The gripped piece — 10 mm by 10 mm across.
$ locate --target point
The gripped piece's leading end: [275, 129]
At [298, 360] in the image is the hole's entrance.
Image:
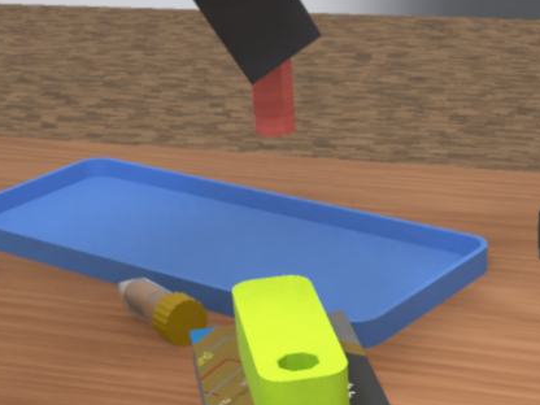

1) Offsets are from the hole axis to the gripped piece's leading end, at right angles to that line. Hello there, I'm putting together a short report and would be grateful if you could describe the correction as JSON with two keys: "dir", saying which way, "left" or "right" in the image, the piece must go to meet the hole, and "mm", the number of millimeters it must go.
{"dir": "right", "mm": 1.1}
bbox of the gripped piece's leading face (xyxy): [255, 123, 295, 136]
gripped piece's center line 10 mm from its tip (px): [272, 89]
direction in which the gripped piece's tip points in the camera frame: [0.04, 0.83, 0.56]
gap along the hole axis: 64.7 mm
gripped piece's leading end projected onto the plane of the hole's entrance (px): [294, 360]
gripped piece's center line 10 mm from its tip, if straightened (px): [271, 89]
